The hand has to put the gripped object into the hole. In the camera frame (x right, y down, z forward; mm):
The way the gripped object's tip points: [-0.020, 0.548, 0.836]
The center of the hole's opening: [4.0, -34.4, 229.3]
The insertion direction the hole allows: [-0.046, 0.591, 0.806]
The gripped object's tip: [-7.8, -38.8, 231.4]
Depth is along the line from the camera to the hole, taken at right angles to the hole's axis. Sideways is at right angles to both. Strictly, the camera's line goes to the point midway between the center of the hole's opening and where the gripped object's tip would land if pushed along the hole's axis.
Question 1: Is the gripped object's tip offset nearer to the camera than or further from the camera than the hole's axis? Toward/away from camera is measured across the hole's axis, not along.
further

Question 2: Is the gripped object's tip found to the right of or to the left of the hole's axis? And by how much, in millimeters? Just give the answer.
12 mm left

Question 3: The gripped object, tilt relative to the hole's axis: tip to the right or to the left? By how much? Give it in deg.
1° right
